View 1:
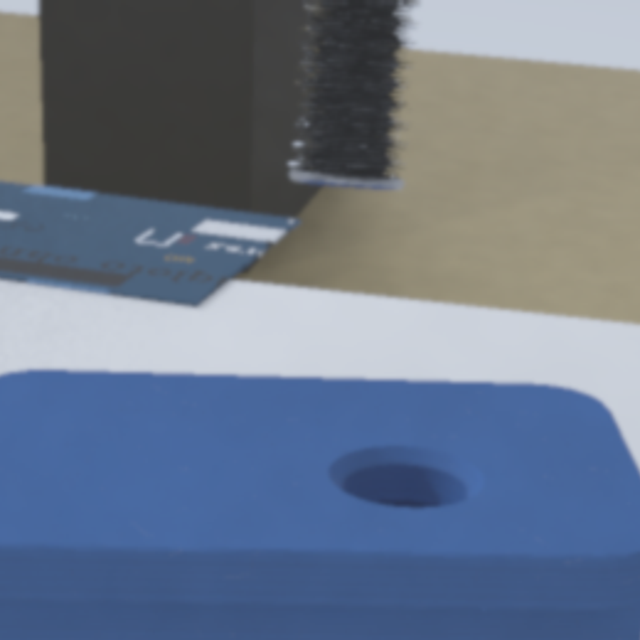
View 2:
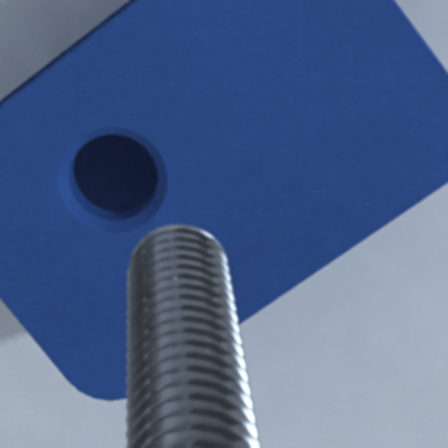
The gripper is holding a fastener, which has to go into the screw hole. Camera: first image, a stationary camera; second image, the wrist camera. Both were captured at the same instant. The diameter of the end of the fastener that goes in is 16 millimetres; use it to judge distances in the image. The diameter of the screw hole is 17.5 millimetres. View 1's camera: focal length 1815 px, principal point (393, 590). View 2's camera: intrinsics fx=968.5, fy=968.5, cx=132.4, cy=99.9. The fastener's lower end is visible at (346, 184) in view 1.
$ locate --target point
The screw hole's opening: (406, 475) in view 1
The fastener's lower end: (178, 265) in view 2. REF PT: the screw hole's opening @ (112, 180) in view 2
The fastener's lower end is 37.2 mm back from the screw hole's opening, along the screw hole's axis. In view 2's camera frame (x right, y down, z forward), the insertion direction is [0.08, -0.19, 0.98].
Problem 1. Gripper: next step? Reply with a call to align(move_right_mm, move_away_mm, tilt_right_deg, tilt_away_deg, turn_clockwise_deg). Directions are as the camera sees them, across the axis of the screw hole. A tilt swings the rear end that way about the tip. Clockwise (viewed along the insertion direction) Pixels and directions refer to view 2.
align(-14.5, 0.3, -7, -9, 0)
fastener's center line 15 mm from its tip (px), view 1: (356, 67)
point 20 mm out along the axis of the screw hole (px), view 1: (415, 337)
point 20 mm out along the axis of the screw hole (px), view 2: (100, 211)
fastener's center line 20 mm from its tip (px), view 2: (184, 343)
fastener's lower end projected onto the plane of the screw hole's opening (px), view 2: (185, 197)
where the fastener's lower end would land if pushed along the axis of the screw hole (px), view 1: (334, 443)
